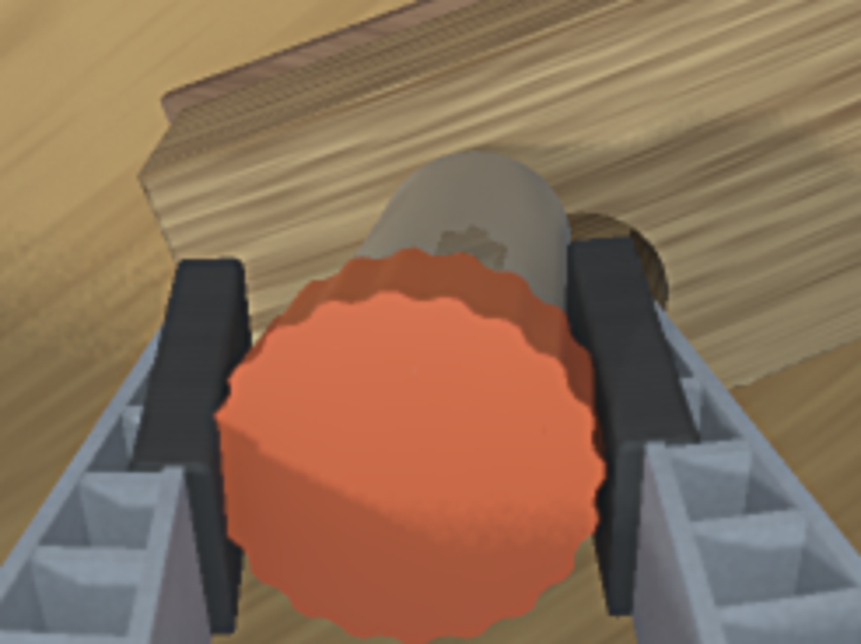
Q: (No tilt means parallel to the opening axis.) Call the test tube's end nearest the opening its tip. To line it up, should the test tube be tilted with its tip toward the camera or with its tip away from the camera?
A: Tilt it 7° with its tip toward the camera.
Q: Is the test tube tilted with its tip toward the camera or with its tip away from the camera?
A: It's tilted 7° with its tip away from the camera.
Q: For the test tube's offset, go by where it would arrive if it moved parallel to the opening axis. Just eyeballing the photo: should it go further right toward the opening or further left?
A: It should go further right.
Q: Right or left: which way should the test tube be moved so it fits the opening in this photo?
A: right
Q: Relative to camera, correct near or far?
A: Far
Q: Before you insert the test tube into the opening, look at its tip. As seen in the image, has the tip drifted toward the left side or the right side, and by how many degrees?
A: The right side, 5 degrees
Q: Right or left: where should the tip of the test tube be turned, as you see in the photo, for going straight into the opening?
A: left
